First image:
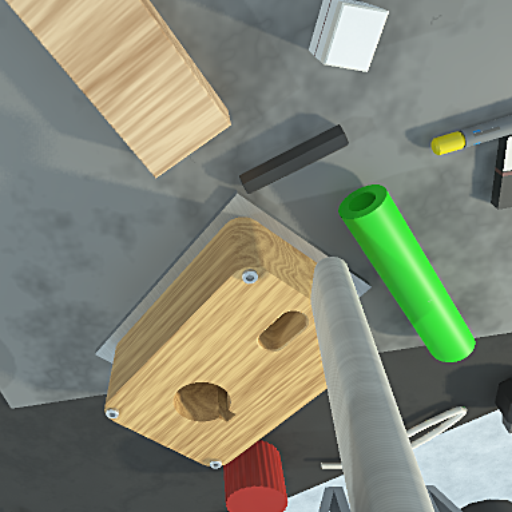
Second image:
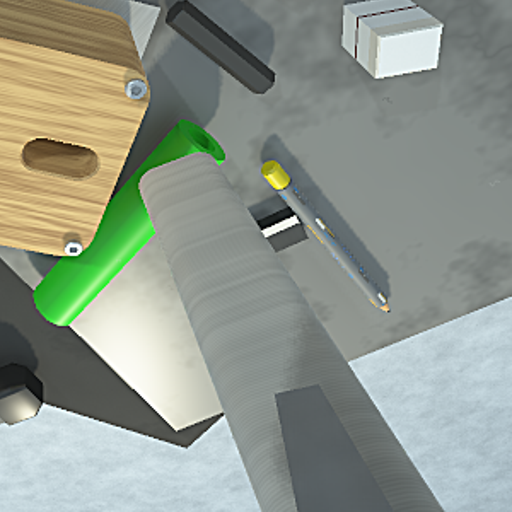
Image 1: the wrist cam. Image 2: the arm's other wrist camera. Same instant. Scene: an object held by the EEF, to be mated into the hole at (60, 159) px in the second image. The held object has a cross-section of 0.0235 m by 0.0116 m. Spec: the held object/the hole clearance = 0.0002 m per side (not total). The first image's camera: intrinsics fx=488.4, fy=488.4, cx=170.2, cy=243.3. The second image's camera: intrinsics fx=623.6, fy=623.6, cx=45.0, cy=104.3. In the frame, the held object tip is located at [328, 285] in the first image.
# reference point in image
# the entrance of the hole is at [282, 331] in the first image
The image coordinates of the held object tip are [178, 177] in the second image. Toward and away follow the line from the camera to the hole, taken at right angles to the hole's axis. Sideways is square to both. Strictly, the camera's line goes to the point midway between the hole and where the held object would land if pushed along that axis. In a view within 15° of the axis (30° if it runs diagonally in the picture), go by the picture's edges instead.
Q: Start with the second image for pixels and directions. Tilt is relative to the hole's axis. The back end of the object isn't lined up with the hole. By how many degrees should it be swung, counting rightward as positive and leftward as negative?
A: -4°
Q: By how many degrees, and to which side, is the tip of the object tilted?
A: 4° to the left
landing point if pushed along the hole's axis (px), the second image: [171, 156]
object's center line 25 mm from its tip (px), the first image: [339, 326]
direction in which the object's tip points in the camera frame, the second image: [-0.06, -0.39, 0.92]
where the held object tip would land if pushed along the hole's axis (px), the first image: [322, 269]
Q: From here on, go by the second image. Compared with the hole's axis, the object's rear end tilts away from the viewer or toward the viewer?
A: toward
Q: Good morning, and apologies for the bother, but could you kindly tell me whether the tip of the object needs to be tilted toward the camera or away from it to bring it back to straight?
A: Toward
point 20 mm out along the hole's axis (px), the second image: [62, 202]
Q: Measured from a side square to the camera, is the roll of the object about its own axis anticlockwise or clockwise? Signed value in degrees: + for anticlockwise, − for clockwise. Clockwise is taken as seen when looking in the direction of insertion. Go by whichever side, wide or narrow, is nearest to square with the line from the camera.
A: -6
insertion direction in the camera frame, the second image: [-0.02, -0.51, 0.86]
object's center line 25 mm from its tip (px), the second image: [203, 226]
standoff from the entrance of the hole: 10.2 mm
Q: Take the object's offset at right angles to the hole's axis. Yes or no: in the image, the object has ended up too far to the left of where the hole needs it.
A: No
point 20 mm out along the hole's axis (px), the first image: [290, 367]
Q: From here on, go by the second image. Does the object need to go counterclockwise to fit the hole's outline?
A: No
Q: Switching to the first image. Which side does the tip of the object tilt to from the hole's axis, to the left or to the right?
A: right
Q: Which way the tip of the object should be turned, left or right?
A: It should be turned to the left.
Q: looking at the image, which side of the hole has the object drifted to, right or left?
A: right
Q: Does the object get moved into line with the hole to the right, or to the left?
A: left
